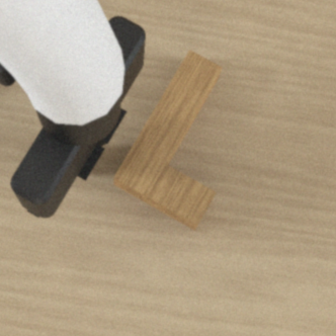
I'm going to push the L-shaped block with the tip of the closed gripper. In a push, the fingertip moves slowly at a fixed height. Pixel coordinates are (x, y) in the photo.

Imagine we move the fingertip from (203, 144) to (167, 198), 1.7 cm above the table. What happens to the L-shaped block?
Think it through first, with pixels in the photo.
In the photo, it goes mostly down.
The center of mass is at (171, 145).
The push's line passes right of the center of mass.
Pushing down, right of the center of mass, turns it clockwise.
Answer: It slides, and turns clockwise by about 15° (seen from above).
